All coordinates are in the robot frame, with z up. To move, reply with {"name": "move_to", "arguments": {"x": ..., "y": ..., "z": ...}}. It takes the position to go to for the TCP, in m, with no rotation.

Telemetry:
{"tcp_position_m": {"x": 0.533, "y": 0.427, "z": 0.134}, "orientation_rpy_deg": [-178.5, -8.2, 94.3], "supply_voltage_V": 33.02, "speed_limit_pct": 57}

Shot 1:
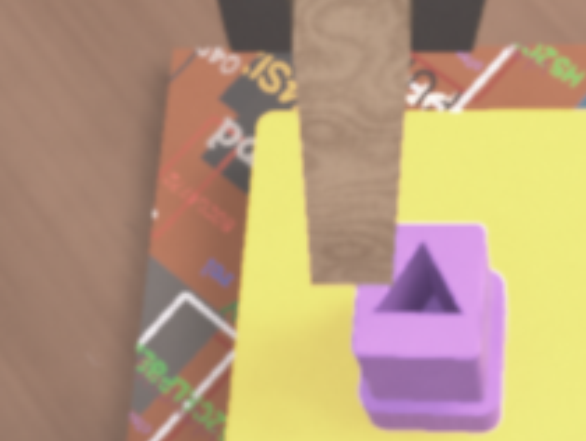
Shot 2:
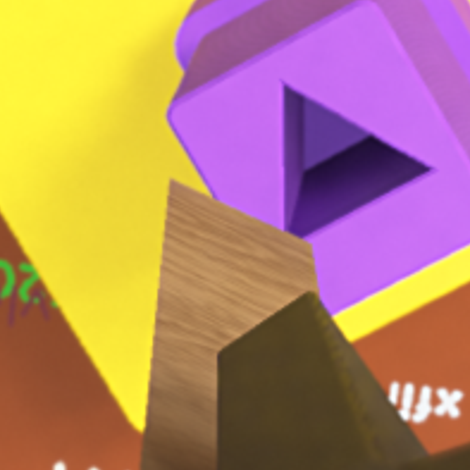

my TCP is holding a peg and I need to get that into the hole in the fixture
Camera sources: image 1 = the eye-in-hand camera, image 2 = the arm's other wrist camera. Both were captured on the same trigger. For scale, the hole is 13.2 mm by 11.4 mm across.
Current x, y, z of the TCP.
{"x": 0.533, "y": 0.427, "z": 0.134}
